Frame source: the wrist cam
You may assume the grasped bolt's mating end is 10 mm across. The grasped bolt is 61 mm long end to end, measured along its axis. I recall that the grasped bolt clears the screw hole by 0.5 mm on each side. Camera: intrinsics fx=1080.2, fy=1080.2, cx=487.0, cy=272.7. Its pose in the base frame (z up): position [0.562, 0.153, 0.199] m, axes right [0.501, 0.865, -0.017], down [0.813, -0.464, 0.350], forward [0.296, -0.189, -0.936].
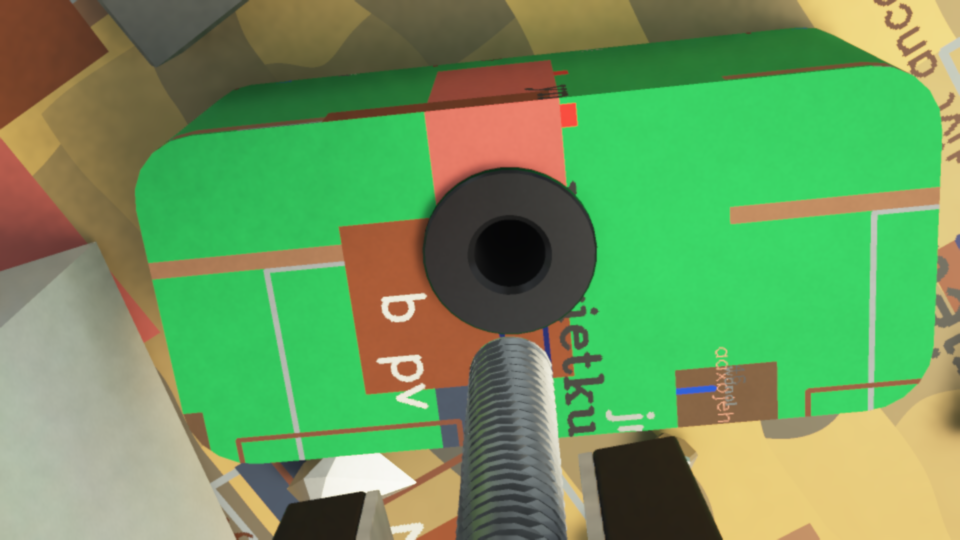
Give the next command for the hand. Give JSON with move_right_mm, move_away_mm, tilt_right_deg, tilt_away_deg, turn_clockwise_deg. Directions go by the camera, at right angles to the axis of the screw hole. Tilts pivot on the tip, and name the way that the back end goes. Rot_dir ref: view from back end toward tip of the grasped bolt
{"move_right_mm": 0.0, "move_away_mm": -0.2, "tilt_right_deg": 0, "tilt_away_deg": 0, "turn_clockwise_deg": 0}

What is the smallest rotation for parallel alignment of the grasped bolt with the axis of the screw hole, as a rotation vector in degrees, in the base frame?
[0, 0, 0]

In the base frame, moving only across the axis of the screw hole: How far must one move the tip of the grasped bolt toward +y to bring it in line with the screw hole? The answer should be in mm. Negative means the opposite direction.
0.1

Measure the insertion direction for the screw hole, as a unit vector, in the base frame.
[0.00, 0.00, -1.00]

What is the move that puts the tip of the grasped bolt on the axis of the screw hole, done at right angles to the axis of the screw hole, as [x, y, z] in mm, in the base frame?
[-0.1, 0.1, 0.0]

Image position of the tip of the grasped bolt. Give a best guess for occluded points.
(510, 372)

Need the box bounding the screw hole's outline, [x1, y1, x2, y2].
[473, 221, 545, 289]

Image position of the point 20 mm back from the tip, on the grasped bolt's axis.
(511, 459)

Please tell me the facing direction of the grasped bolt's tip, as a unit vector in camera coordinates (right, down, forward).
[0.02, -0.35, 0.94]

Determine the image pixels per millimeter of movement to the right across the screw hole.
6.5

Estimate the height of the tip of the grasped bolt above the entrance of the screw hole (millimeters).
40.7

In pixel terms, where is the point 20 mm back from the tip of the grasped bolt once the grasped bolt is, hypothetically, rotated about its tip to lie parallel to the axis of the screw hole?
(511, 459)

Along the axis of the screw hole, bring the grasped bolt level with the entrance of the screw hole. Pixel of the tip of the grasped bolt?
(509, 256)
